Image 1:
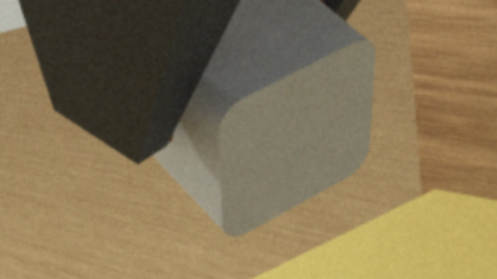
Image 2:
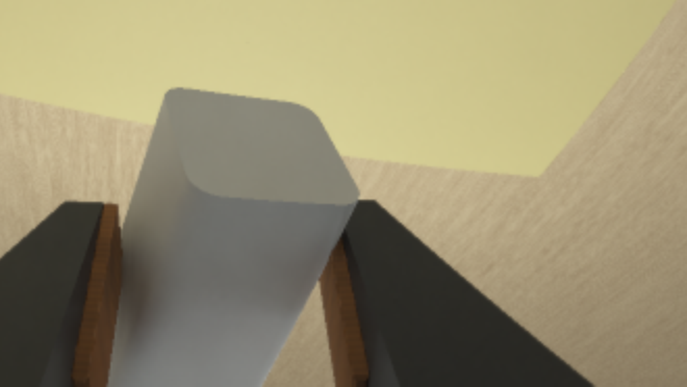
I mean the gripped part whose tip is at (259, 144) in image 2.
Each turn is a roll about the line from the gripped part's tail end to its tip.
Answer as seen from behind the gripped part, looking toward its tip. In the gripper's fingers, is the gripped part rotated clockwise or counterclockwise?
clockwise

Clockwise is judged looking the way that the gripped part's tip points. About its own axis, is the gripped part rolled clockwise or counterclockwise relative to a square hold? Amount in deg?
clockwise, 13°

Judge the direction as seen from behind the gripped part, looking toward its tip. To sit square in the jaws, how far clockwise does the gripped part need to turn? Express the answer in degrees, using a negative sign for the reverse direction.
-13
